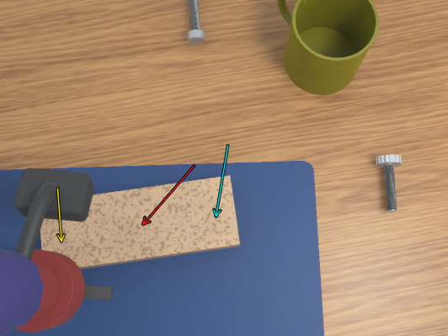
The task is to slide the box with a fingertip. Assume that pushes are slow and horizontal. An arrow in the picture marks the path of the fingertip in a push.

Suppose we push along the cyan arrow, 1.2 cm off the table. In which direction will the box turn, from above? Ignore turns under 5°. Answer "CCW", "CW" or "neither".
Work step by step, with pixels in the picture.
The push goes from [227, 145] to [216, 216].
In the picture, it goes mostly down.
The center of mass is at [140, 224].
The push's line passes right of the center of mass.
Pushing down, right of the center of mass, turns it clockwise.
Answer: CW
